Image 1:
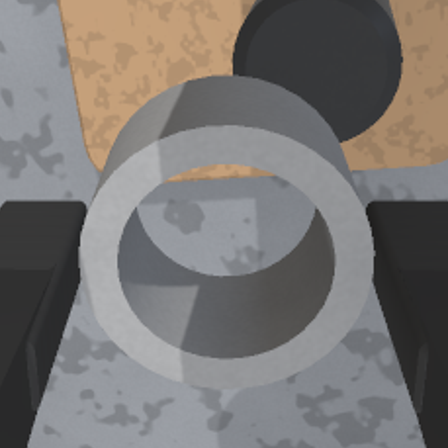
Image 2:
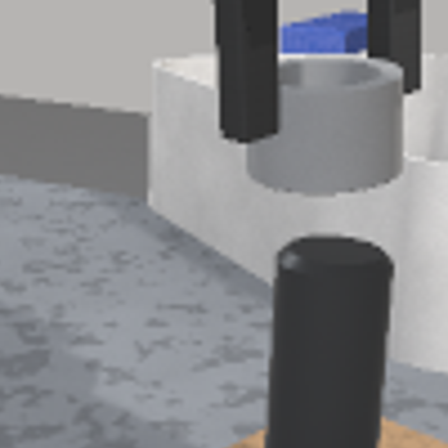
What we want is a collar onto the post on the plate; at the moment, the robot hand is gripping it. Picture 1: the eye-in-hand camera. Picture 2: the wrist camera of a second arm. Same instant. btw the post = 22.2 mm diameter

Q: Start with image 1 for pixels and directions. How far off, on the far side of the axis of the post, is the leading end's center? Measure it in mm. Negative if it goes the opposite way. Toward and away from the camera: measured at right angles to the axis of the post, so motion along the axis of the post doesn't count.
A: +15.3

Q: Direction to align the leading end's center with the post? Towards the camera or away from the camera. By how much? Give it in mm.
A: 15.3 mm towards

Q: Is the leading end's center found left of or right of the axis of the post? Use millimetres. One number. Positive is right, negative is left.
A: -7.2

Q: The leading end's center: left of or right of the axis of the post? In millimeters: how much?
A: 7.2 mm left

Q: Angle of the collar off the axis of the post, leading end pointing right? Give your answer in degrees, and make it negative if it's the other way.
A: -7
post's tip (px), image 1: [315, 69]
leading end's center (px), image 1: [226, 195]
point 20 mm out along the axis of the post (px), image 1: [310, 114]
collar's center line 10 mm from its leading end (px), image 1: [226, 228]
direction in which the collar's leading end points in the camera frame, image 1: [0.02, -0.42, 0.91]
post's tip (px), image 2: [335, 249]
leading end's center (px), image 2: [324, 169]
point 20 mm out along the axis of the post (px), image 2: [343, 144]
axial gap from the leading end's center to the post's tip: 11.3 mm
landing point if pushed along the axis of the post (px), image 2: [321, 223]
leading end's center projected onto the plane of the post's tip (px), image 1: [236, 164]
